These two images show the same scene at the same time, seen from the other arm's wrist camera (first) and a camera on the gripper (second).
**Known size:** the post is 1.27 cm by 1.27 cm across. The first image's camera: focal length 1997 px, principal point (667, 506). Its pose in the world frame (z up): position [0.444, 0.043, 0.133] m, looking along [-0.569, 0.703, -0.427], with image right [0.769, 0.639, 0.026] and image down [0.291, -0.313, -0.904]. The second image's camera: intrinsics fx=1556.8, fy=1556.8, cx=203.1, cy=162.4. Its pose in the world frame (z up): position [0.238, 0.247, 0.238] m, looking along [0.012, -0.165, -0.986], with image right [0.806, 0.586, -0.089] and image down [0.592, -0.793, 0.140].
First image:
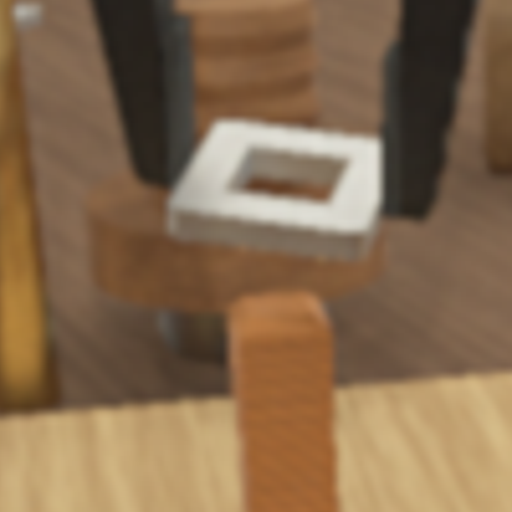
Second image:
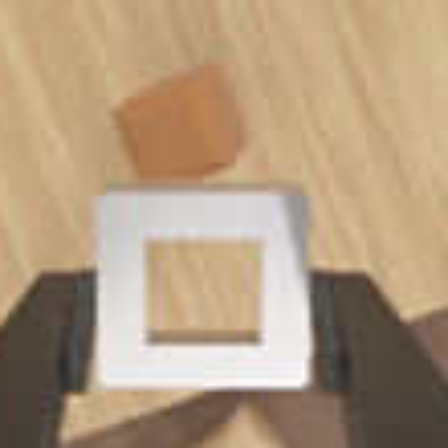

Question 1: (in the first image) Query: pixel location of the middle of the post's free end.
(277, 304)
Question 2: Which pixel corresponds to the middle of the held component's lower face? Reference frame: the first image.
(289, 205)
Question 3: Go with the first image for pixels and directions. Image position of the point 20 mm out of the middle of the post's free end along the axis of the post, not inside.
(269, 164)
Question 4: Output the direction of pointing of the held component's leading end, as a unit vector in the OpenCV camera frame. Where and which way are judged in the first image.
[-0.10, 0.80, 0.59]
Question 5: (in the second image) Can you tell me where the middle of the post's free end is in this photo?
(170, 140)
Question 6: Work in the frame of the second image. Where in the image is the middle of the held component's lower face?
(203, 277)
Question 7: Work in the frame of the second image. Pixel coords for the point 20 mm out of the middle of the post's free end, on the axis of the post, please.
(151, 162)
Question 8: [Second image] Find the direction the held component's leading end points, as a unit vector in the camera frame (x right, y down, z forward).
[0.00, -0.32, 0.95]
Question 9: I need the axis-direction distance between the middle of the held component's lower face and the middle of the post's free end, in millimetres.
19 mm
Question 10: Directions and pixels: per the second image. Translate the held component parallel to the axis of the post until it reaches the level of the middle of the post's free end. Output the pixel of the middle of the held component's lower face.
(216, 246)
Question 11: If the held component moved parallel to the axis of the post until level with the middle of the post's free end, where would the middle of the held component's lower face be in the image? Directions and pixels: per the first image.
(296, 341)
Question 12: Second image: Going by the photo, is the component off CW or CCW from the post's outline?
It's off 22° CW.
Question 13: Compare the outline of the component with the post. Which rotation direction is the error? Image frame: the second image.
Clockwise
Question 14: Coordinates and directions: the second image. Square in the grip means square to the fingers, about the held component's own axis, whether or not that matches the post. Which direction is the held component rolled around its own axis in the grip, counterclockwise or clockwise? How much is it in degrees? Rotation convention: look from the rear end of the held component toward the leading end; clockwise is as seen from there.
0°
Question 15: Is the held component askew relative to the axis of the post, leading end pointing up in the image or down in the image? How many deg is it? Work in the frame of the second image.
Up, 11°
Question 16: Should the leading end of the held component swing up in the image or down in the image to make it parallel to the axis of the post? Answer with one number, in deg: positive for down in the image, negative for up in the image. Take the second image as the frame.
11
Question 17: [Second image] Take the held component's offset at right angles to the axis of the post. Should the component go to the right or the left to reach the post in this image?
The left
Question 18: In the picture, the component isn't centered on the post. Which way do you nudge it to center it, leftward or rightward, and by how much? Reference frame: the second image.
Leftward, 6 mm
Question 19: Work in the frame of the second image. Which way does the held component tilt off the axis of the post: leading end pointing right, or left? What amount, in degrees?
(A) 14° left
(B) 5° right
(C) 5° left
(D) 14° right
C
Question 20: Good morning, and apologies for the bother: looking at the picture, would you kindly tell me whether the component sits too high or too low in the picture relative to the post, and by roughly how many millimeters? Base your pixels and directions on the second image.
Too low, by 14 mm
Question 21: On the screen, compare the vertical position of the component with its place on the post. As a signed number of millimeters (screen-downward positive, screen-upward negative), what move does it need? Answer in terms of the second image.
-14 mm
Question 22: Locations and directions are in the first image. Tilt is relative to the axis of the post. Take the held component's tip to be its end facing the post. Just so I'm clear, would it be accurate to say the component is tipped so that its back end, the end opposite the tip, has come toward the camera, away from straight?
Yes
